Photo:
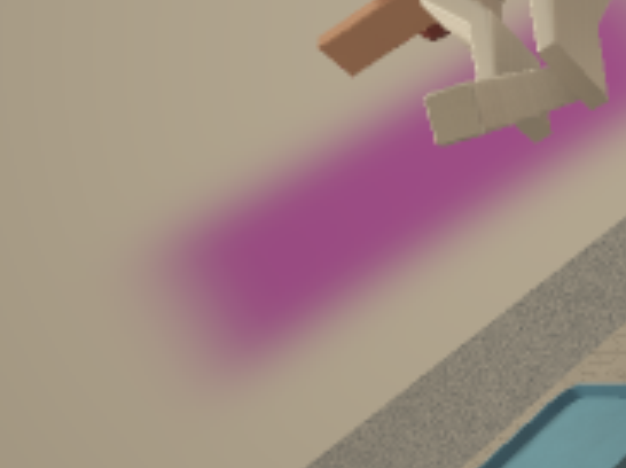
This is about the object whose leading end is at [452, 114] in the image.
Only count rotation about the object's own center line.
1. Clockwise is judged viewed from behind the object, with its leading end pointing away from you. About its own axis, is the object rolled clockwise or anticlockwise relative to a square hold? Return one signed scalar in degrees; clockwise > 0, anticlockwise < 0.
-13
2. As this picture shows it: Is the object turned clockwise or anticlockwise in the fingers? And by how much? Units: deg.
13° clockwise
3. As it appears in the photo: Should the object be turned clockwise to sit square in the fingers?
No
